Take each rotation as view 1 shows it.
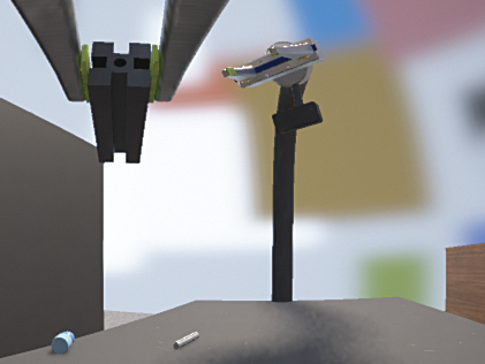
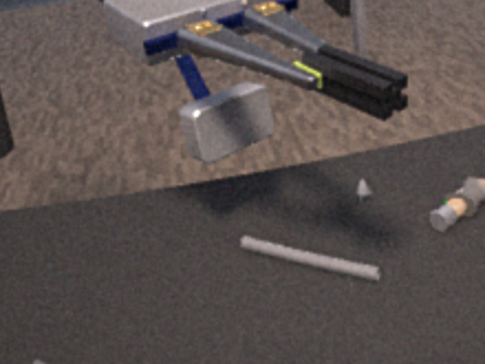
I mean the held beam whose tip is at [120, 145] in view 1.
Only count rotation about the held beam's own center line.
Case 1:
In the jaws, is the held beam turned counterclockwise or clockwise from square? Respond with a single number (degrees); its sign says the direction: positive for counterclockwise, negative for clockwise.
-3
